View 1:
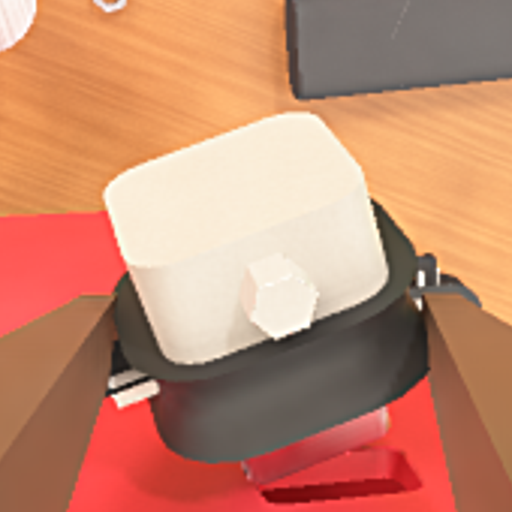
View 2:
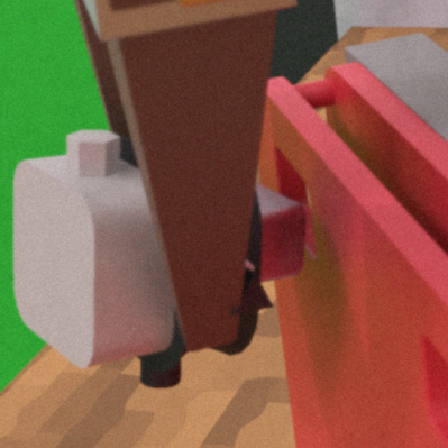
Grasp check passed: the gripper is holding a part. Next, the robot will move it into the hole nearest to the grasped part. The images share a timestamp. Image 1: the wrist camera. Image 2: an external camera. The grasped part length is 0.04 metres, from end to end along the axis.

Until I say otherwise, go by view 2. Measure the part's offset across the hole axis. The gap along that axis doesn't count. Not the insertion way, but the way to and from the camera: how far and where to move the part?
1.8 mm farther from the camera
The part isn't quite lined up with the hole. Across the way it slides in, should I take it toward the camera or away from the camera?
away
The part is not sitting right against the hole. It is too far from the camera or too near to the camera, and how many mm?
Too near to the camera, by 1.8 mm.
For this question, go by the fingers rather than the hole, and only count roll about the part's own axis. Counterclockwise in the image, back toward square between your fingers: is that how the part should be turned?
No
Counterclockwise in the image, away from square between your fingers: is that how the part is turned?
Yes
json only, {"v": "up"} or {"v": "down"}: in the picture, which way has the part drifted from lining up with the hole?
{"v": "down"}
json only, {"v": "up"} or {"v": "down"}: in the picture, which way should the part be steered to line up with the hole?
{"v": "up"}
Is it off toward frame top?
No
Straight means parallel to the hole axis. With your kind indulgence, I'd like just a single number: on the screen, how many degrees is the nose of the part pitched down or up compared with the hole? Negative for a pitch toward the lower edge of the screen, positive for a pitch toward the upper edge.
-2.7°
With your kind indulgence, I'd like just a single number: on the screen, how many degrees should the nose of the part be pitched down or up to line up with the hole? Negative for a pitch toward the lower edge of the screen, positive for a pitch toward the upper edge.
+2.7°
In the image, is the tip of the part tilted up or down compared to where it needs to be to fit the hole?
down
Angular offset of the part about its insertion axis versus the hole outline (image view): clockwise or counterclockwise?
counterclockwise
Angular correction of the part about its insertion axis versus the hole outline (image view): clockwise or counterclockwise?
clockwise
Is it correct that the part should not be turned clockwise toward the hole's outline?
No
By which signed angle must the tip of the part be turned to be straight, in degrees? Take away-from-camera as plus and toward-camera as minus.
-20.8°
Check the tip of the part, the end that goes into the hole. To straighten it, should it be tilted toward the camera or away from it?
Toward the camera
